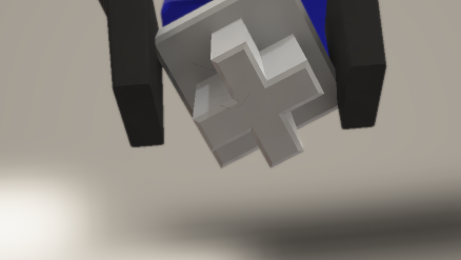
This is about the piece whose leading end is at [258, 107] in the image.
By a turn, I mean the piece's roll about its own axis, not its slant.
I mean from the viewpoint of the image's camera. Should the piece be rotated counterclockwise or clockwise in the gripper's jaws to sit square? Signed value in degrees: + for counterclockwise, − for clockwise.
-23
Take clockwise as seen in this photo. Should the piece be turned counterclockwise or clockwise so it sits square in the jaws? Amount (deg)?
23 degrees clockwise
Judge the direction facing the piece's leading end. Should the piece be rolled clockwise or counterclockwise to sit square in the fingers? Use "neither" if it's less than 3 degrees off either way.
clockwise
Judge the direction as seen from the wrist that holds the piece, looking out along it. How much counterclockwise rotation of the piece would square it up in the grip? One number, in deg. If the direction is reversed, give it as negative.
+23
